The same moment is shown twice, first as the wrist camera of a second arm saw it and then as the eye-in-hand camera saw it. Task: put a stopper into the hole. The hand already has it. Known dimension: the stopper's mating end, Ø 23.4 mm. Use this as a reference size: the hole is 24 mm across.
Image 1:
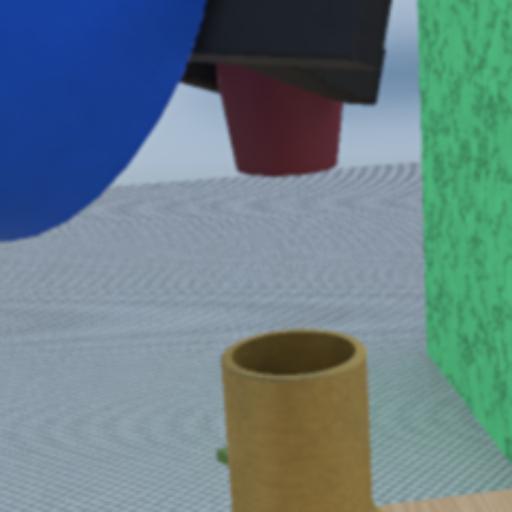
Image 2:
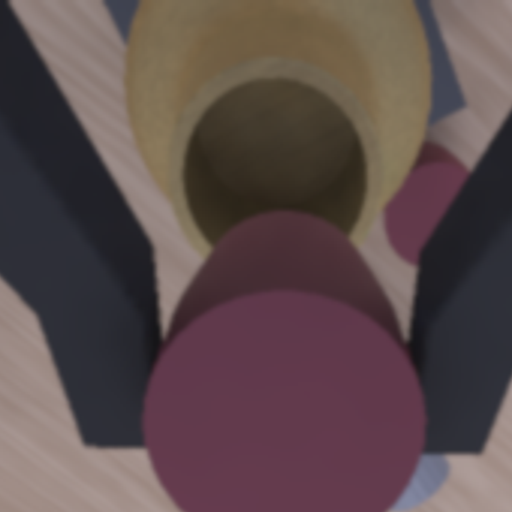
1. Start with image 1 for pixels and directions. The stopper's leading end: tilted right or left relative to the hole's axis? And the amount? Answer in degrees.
0°

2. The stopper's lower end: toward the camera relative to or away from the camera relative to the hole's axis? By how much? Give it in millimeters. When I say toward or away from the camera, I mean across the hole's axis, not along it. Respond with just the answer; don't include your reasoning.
away, 2.9 mm

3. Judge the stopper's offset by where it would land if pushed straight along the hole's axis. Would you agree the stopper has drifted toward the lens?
No
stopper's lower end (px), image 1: [286, 166]
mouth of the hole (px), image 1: [293, 352]
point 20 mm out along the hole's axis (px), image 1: [288, 252]
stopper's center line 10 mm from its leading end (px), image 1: [283, 113]
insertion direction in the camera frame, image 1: [0.05, 0.97, 0.25]
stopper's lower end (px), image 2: [285, 303]
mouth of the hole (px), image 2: [275, 181]
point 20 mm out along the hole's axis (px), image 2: [273, 230]
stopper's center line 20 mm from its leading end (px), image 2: [284, 381]
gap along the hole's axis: 35.9 mm
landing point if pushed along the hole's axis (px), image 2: [286, 202]
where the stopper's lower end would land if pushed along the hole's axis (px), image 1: [297, 346]

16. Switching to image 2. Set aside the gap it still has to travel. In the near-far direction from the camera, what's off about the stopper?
It's too far from the camera.
